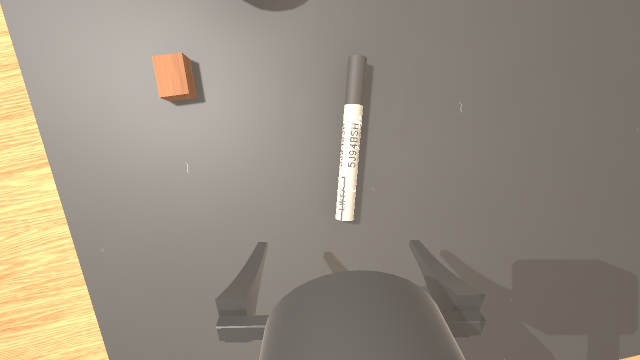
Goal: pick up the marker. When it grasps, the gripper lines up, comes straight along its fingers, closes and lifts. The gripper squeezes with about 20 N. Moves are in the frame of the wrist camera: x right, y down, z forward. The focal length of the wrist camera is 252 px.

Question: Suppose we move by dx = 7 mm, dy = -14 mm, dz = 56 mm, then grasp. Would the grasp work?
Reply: Yes

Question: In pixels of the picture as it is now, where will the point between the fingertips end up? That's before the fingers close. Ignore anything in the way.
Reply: (342, 211)

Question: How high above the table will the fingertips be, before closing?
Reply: 9 mm
